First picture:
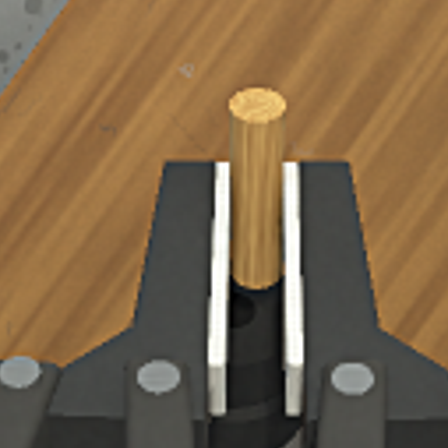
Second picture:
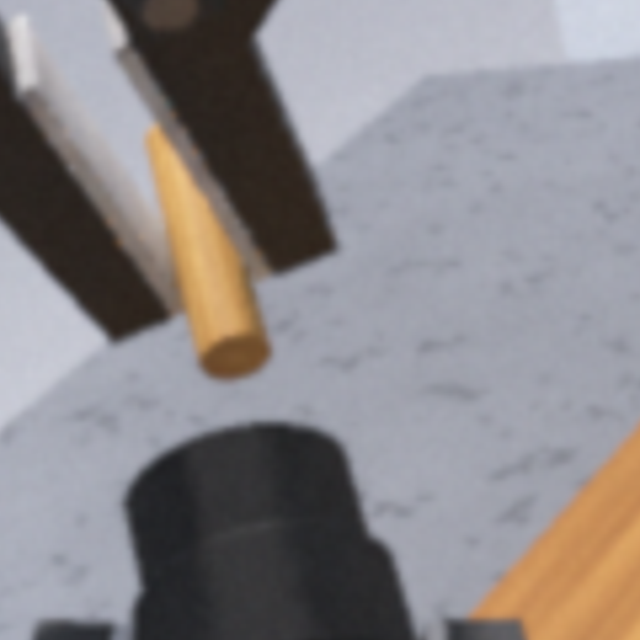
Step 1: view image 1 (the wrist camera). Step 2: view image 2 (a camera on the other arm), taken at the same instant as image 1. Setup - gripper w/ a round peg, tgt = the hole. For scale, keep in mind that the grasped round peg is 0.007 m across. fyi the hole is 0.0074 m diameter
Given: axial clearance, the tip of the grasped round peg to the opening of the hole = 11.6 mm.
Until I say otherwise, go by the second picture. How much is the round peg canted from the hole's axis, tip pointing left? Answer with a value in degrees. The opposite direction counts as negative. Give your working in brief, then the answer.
Tip at (235, 357)
20 mm back along its center line: (194, 202)
If it were straight, that would be at (194, 196)
The difference has a component of 1.3 px left
At about 10.01 px/mm, that's 1.3 / 10.01 = 0.1 mm
Its tail end leans asin(0.1 / 20) = 0° that way
Answer: 0
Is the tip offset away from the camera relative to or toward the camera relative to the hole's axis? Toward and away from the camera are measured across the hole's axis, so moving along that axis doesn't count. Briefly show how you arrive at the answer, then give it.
The second picture: tip at (235, 357), hole at (237, 487)
The first picture: tip at (256, 271), hole at (230, 310)
Let g be the gap along the axis, d the offset away from the second picture's camera, and s the offset to the right in the second picture
s ≈ 2.8 mm
In the second picture it looks 11.8 mm out along the axis: 0.86 g - 0.51 d = 11.8
In the first picture it looks 5.5 mm out along the axis: 0.66 g + 0.73 d + 0.16 s = 5.5
Solving: g = 11.6 mm, d = -3.6 mm
Answer: toward
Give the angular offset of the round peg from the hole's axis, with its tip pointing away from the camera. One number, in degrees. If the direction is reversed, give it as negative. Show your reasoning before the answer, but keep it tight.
Tip at (235, 357)
20 mm back along its center line: (194, 202)
If it were straight, that would be at (194, 196)
The difference has a component of 5.8 px away from the camera
At about 6.28 px/mm, that's 5.8 / 6.28 = 0.9 mm
Its tail end leans asin(0.9 / 20) = 3° that way, so its tip points toward the camera
Answer: -3
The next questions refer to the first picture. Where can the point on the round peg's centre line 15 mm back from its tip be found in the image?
(256, 190)
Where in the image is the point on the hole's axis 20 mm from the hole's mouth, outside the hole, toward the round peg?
(231, 213)
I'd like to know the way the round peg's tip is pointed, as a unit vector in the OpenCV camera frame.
[-0.02, 0.87, 0.49]
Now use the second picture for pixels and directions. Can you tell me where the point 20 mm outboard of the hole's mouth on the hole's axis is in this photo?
(194, 315)
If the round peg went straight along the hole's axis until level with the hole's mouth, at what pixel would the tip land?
(261, 460)
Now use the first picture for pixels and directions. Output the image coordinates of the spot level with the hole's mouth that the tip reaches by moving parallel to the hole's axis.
(254, 324)
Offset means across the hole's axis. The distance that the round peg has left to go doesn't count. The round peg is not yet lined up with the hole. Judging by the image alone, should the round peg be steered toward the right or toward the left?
Toward the left
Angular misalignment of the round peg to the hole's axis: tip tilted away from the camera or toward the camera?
toward
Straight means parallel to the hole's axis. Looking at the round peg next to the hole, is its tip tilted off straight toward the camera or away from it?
Its tip is tilted off toward the camera.
